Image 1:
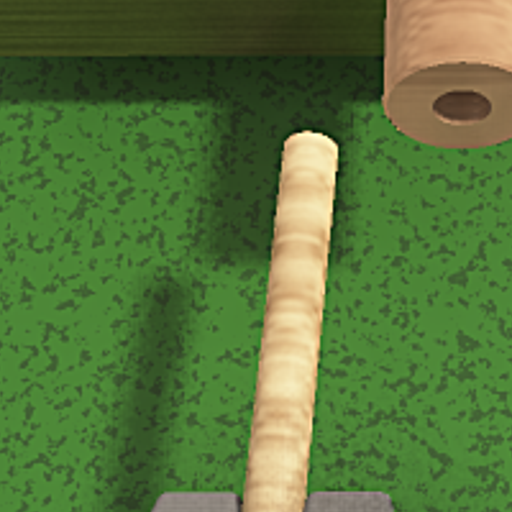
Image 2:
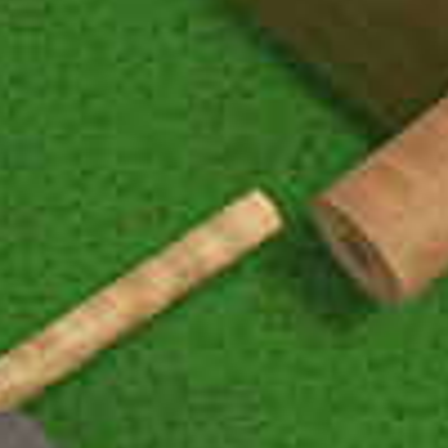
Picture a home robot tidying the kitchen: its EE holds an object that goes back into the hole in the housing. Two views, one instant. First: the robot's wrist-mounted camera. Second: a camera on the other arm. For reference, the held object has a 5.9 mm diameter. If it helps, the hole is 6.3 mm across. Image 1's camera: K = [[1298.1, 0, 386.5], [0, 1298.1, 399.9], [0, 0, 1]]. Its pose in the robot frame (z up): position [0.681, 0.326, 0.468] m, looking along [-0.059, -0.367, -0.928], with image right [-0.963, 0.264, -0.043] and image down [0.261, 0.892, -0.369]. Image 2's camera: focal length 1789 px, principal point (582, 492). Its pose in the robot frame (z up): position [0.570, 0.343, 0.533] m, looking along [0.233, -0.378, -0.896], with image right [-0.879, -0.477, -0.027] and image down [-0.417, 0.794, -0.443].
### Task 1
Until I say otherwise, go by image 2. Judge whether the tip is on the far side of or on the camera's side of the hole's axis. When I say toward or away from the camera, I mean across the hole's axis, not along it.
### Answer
far side
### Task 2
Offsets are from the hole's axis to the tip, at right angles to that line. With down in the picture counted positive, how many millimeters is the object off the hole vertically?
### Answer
-11.1 mm
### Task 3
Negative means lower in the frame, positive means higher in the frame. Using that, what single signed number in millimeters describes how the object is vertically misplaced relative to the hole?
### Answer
+11.1 mm
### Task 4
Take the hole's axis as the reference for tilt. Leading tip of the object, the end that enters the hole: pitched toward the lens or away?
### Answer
Away
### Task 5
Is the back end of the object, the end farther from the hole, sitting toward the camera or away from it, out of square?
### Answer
Toward the camera
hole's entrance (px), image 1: (461, 107)
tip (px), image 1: (311, 148)
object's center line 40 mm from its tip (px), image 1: (275, 489)
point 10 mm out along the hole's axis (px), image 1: (461, 190)
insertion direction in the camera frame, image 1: [0.03, -0.93, 0.37]
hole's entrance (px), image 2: (357, 254)
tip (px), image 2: (266, 209)
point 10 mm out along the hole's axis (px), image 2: (295, 304)
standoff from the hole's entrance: 1.9 mm
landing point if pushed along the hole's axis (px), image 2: (277, 201)
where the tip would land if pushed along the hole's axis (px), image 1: (311, 134)
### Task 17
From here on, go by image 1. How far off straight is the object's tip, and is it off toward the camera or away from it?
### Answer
3.8°, away from the camera
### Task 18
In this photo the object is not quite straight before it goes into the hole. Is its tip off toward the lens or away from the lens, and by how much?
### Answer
Away from the lens, 3.8°
